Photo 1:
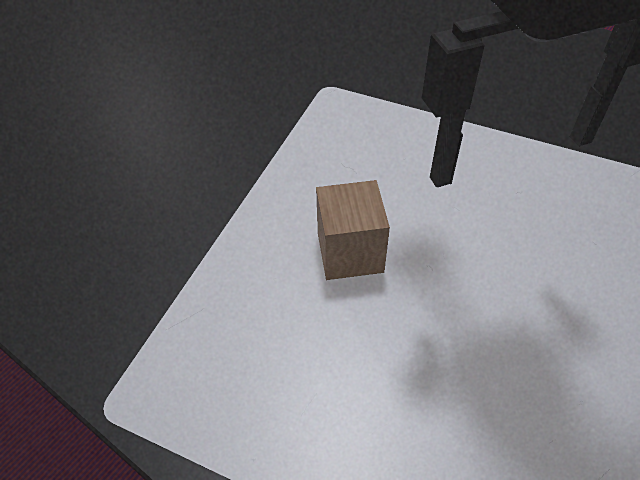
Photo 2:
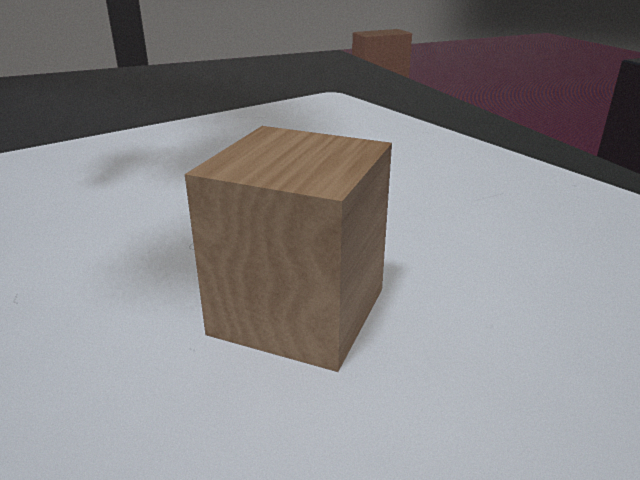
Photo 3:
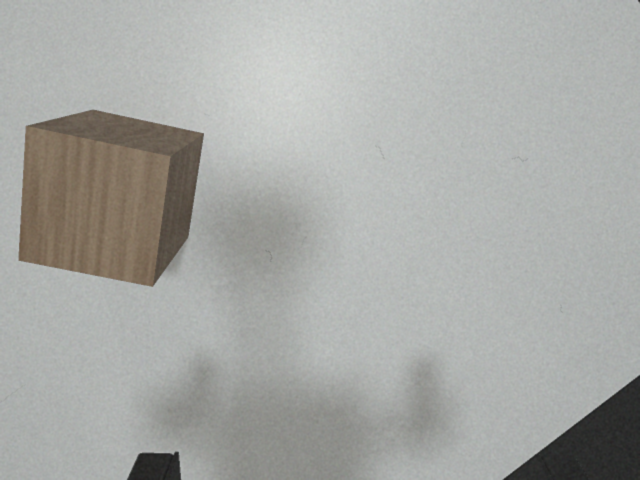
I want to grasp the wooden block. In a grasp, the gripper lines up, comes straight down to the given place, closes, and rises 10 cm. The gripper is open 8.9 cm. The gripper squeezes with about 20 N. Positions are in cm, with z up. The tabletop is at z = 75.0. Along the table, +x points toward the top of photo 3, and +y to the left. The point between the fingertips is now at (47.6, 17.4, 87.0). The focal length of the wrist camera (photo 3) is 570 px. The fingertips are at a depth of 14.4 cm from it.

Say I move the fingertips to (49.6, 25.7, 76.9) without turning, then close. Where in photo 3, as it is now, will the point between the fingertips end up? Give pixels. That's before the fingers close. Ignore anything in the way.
(141, 258)

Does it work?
No

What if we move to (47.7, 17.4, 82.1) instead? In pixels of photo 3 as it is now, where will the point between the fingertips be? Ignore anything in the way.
(347, 364)

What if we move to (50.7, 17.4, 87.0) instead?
(359, 358)
